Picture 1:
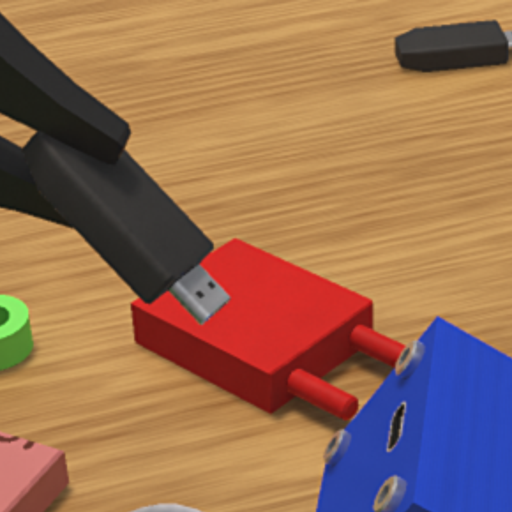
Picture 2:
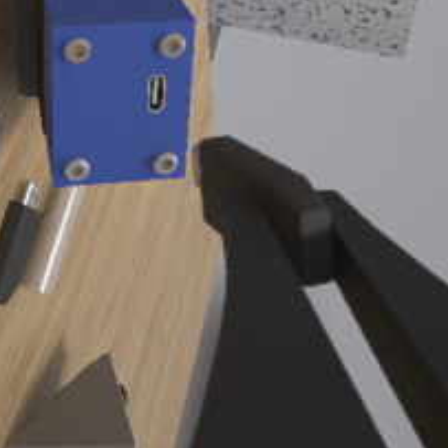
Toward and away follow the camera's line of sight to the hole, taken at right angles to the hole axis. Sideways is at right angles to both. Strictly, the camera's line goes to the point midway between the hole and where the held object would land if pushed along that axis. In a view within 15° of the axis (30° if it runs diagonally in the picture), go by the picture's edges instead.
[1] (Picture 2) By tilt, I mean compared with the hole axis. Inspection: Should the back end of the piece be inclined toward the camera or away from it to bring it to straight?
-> The back end should be inclined 14° away from the camera.

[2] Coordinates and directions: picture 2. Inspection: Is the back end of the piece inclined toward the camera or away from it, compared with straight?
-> The back end is inclined 14° toward the camera.

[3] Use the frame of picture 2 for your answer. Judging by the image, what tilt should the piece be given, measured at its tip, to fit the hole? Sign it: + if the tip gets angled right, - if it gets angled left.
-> 15°

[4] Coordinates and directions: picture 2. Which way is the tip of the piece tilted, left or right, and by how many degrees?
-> Left, 15 degrees

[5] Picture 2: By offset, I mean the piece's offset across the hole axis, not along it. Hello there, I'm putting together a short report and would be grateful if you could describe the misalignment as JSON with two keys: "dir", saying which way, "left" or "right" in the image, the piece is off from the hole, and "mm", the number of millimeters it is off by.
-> {"dir": "right", "mm": 1.4}

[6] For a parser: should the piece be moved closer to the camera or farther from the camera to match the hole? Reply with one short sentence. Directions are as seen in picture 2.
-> It should be moved farther from the camera.

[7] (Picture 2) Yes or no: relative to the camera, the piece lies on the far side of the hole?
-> No

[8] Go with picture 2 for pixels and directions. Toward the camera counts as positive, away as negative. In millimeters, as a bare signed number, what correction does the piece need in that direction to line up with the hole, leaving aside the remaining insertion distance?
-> -3.0
